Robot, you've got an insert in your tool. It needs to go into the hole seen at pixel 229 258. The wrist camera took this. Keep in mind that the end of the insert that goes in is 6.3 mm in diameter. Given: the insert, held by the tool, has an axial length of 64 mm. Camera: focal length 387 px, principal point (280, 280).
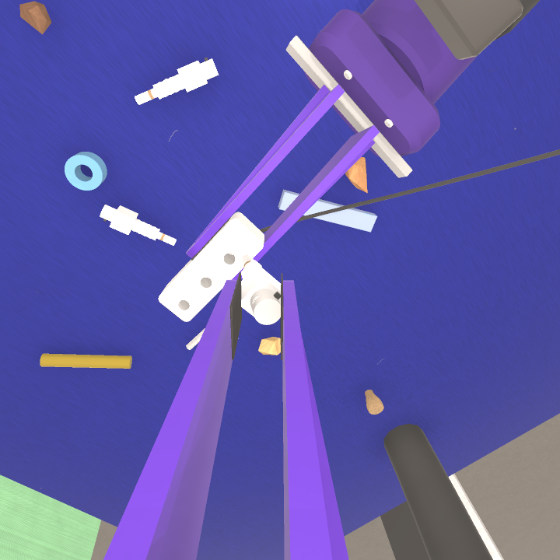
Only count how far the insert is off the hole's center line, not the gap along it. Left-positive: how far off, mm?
-9 mm
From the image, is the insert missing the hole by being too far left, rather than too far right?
No
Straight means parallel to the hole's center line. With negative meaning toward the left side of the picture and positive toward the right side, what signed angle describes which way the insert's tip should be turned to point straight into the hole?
+11°
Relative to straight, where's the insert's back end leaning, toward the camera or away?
It's leaning toward the camera.
